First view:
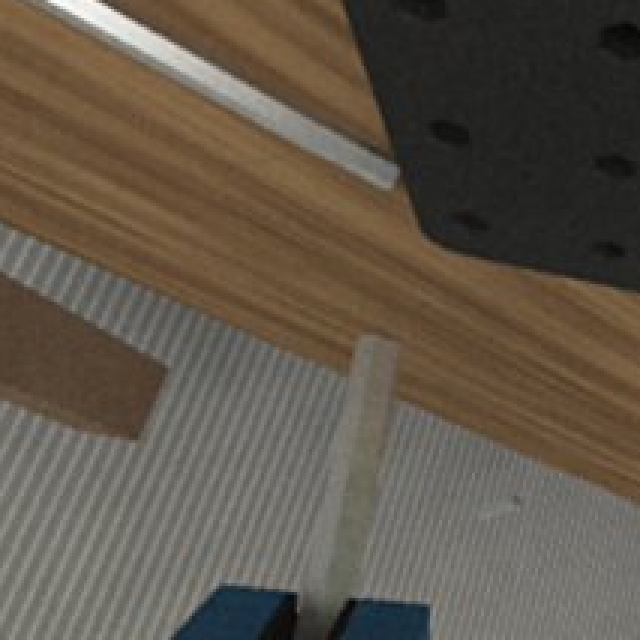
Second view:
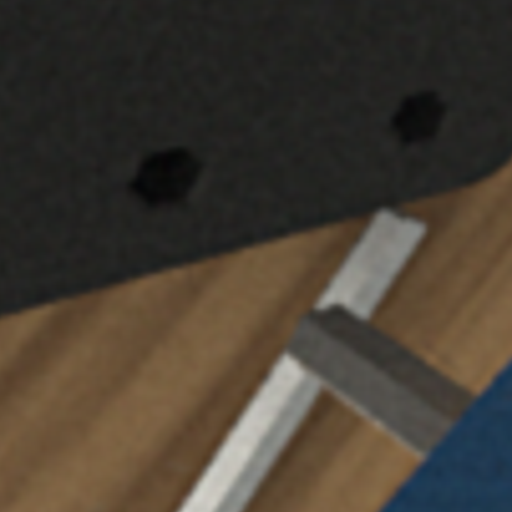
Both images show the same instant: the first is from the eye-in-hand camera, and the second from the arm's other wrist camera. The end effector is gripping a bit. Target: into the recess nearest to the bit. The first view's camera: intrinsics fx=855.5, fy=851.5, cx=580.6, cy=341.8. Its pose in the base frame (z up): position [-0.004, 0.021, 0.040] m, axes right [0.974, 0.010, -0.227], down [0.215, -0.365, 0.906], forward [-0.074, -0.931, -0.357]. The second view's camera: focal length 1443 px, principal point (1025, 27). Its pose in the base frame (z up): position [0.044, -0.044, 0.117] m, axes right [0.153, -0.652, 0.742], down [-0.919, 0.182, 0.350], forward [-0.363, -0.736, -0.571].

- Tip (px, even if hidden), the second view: (320, 336)
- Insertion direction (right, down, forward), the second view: [-0.74, -0.35, 0.57]
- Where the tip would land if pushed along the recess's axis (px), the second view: (163, 175)
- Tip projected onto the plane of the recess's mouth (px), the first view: (452, 134)

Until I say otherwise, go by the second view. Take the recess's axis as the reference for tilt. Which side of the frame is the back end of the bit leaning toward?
Right

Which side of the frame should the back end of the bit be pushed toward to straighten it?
Left
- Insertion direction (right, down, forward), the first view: [0.23, -0.91, 0.36]
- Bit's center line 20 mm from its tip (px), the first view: (354, 475)
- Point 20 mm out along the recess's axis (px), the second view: (250, 261)

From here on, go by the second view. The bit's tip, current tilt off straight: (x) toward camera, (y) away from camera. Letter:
y

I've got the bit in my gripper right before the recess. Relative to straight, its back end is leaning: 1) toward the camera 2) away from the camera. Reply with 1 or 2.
1

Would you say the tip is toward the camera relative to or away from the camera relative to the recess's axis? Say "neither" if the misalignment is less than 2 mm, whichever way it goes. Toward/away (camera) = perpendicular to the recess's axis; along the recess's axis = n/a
neither
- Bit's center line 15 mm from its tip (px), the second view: (406, 397)
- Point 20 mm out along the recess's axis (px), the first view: (412, 242)
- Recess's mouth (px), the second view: (170, 179)
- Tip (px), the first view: (381, 340)
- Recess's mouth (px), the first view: (449, 136)
